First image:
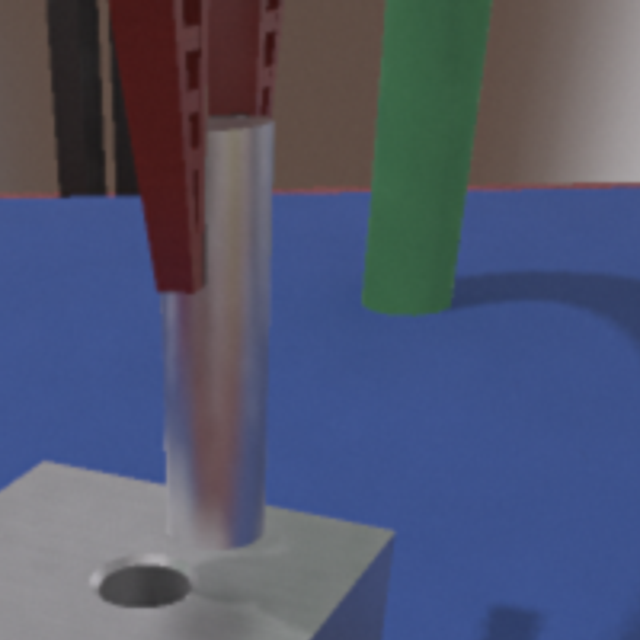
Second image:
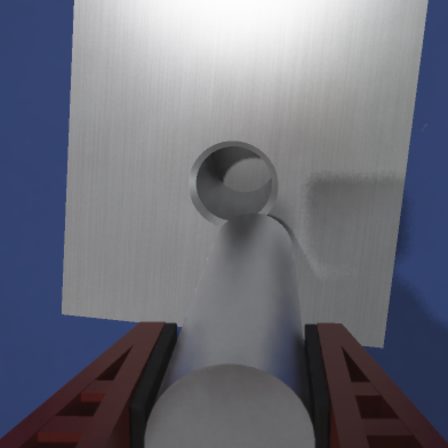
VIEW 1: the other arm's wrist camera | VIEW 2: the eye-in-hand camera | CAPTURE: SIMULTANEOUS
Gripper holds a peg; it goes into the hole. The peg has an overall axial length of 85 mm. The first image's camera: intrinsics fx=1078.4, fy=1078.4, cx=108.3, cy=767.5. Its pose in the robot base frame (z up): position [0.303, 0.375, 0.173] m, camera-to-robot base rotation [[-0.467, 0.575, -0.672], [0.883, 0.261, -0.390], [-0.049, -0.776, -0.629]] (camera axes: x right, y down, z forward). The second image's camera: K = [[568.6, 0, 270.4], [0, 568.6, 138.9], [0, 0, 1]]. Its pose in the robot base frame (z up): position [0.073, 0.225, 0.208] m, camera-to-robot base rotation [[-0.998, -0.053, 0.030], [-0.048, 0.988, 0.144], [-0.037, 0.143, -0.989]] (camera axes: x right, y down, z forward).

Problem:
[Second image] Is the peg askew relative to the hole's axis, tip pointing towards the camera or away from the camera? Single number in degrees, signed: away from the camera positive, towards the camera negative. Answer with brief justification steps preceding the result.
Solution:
Tip at (252, 252)
50 mm back along its center line: (243, 330)
If it were straight, that would be at (235, 338)
The difference has a component of 9.6 px towards the camera
At about 4.71 px/mm, that's 9.6 / 4.71 = 2.0 mm
Its back end leans asin(2.0 / 50) = 2° that way, so its tip points away from the camera
So: +2

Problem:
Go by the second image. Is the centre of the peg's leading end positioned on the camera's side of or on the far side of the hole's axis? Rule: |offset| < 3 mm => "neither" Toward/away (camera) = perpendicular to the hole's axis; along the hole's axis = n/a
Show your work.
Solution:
The second image: tip at (252, 252), hole at (233, 185)
The first image: tip at (216, 529), hole at (144, 580)
Let g be the gap along the axis, d the offset away from the second image's camera, and s the offset to the right in the second image
s ≈ 11.3 mm
In the second image it looks 15.2 mm out along the axis: 0.24 g + 0.96 d - 0.13 s = 15.2
In the first image it looks 11.4 mm out along the axis: 0.87 g - 0.32 d + 0.37 s = 11.4
Solving: g = 13.4 mm, d = 14.0 mm
So: Far side

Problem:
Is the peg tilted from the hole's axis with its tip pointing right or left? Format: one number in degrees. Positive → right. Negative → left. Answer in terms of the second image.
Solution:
-1

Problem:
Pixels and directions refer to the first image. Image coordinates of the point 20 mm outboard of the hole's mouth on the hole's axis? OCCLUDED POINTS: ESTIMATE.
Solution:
(142, 506)

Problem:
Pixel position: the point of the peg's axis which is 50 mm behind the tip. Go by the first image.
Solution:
(215, 313)

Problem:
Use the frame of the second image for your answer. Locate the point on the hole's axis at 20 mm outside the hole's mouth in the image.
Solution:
(225, 201)

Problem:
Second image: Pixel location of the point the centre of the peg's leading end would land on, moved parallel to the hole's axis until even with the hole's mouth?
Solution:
(255, 238)

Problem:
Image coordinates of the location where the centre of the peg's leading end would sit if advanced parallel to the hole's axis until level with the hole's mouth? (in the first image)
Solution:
(215, 579)

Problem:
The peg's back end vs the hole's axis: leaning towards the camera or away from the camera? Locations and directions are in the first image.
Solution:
Away

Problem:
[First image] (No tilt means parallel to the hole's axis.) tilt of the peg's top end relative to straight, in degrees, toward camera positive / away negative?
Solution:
-2°
